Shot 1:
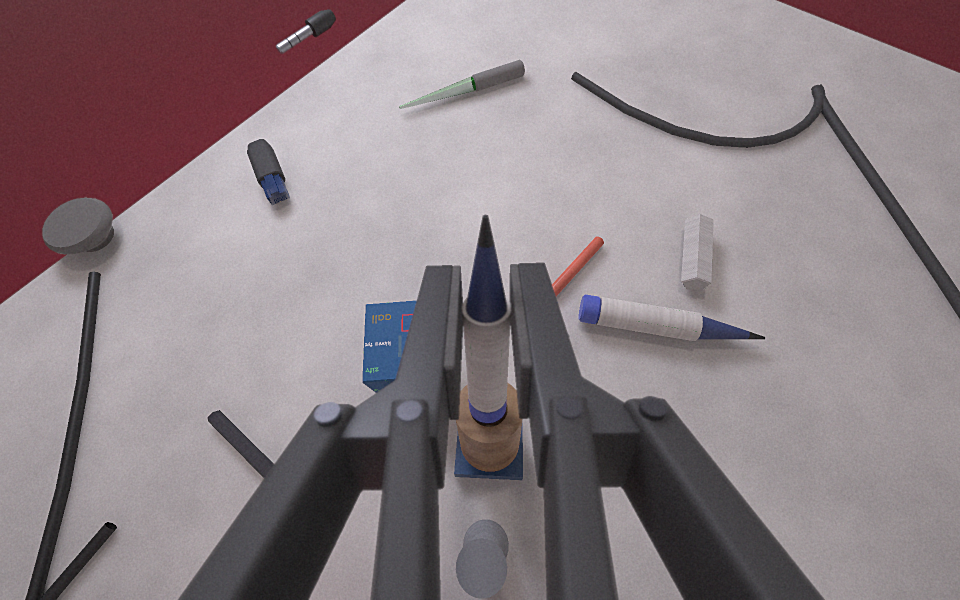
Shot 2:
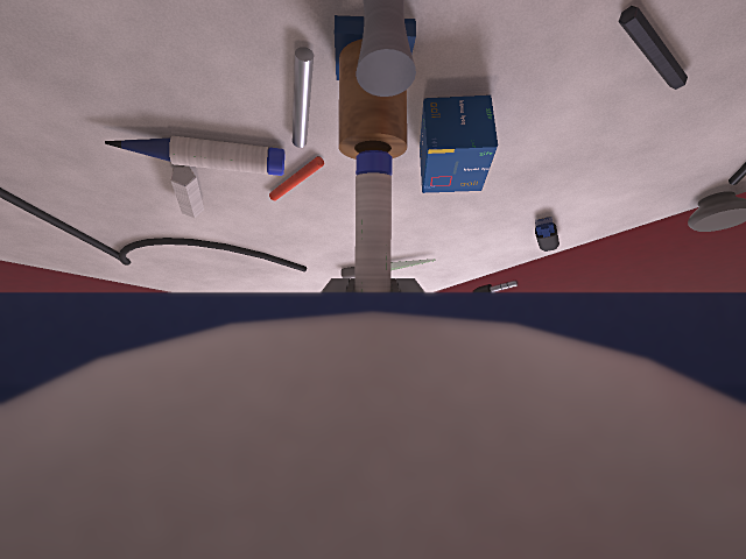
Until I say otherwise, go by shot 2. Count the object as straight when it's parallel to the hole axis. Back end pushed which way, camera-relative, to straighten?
Toward the camera.
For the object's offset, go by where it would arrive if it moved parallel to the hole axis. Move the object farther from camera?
Yes
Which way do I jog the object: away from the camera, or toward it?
away
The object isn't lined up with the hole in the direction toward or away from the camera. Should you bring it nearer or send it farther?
Farther
